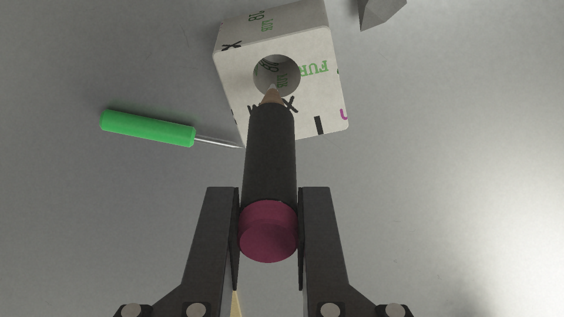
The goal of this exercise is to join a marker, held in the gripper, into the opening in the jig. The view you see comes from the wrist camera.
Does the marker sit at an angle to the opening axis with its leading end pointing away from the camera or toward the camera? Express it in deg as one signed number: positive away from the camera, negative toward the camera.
0.0
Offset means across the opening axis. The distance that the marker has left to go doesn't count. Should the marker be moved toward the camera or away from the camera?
toward the camera
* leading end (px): (272, 85)
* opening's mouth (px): (276, 76)
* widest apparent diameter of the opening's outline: 48 px
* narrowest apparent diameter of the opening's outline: 43 px
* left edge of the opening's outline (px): (252, 76)
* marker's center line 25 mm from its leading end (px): (271, 112)
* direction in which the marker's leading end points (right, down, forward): [0.00, -0.59, 0.81]
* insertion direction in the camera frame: [0.00, -0.59, 0.81]
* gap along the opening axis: 7.4 mm
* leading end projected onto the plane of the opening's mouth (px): (273, 78)
